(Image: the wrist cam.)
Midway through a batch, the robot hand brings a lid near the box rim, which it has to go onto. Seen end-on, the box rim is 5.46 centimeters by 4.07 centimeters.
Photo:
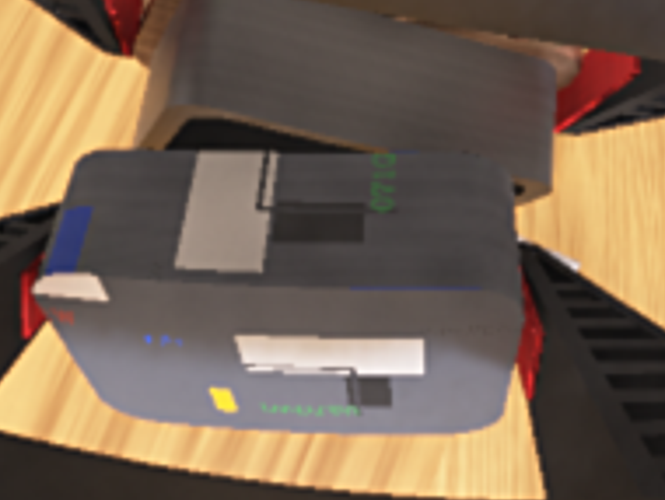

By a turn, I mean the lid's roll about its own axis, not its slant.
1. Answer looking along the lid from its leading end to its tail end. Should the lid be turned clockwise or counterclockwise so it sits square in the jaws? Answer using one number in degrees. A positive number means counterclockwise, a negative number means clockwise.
+5

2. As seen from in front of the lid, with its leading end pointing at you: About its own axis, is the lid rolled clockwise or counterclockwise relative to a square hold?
Clockwise

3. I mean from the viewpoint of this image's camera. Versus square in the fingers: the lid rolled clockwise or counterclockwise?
Counterclockwise

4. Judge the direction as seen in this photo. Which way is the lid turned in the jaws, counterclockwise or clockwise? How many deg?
5° counterclockwise
